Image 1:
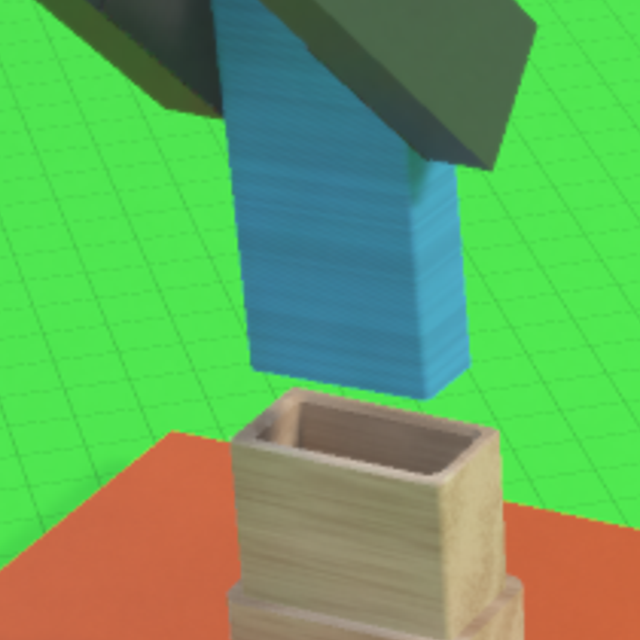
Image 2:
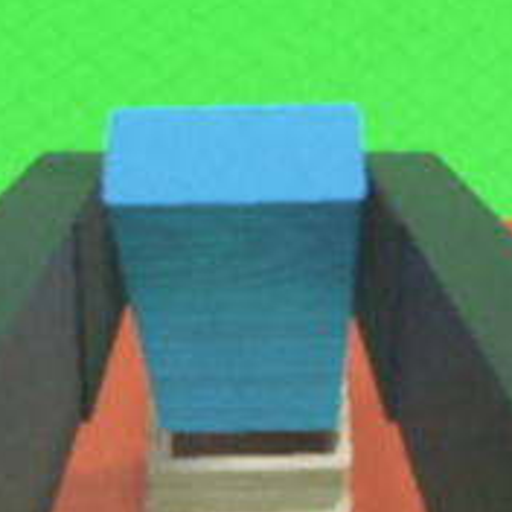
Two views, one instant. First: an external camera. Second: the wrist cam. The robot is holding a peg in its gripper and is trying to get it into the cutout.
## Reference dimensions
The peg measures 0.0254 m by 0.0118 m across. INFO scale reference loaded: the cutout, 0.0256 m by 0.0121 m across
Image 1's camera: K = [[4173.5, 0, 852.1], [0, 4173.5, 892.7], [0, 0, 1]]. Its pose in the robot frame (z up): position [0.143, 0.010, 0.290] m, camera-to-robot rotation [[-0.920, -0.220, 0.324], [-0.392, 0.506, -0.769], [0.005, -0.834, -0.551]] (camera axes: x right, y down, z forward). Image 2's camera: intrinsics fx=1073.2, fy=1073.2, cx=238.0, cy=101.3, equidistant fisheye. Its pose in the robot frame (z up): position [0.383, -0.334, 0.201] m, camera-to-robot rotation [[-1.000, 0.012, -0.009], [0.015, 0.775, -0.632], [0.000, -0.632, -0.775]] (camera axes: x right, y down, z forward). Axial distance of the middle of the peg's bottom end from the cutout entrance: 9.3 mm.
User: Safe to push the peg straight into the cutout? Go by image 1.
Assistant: Yes. It's lined up and straight, so slide it straight in.
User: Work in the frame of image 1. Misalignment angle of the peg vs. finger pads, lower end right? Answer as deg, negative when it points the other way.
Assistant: 2.0
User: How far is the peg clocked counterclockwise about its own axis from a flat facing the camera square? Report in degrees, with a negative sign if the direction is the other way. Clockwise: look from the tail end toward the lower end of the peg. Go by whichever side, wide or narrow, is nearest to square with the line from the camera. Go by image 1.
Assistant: -31.9
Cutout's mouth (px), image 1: [364, 433]
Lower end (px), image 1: [360, 366]
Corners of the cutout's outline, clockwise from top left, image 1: [250, 435], [298, 395], [478, 432], [433, 473]
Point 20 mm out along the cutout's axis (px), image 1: [354, 287]
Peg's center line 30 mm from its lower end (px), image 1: [339, 137]
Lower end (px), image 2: [249, 393]
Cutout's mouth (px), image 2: [248, 417]
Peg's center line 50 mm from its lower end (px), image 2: [236, 193]
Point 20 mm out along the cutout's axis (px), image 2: [249, 361]
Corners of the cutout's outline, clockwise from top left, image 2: [163, 382], [330, 380], [335, 452], [162, 455]
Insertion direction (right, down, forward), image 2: [0.00, 0.63, 0.78]
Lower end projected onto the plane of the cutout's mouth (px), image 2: [248, 417]
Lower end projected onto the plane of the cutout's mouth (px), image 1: [365, 433]
